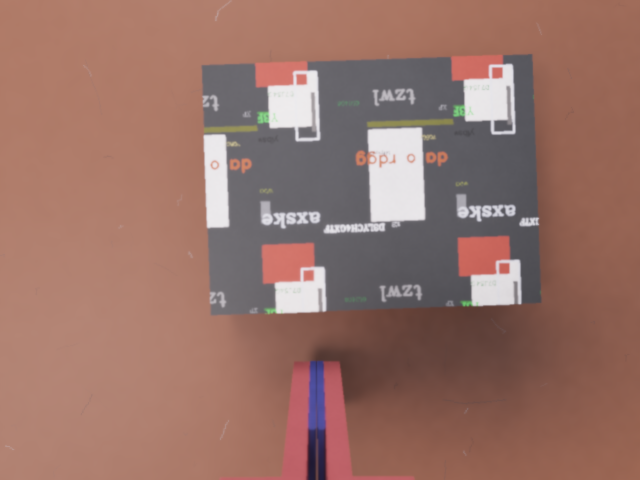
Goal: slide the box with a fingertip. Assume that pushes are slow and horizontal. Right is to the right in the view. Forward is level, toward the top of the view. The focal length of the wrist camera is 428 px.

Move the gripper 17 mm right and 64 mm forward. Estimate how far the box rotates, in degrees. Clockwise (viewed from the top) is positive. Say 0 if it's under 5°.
0
